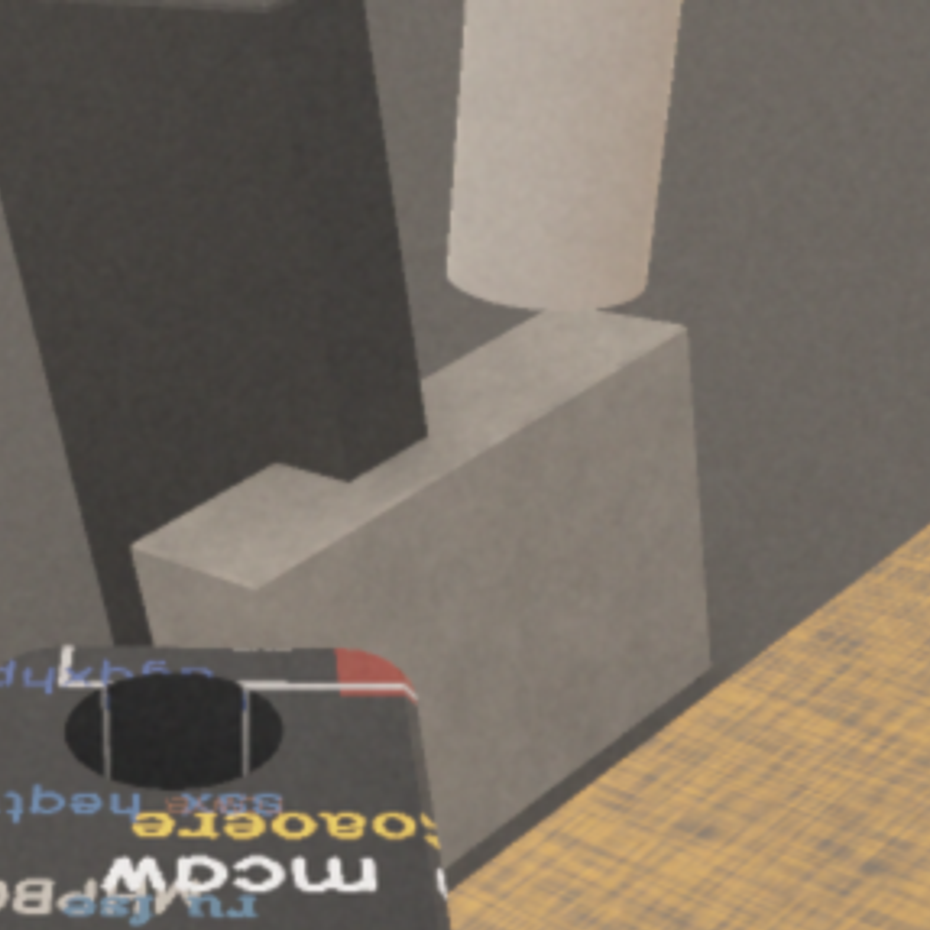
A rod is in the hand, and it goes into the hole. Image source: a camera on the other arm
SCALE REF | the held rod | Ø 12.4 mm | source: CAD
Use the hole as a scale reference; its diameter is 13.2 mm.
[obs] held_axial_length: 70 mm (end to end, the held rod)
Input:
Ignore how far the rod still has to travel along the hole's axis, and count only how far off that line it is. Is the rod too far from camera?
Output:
Yes
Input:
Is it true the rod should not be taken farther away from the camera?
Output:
Yes
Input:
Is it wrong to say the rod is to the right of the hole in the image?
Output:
No
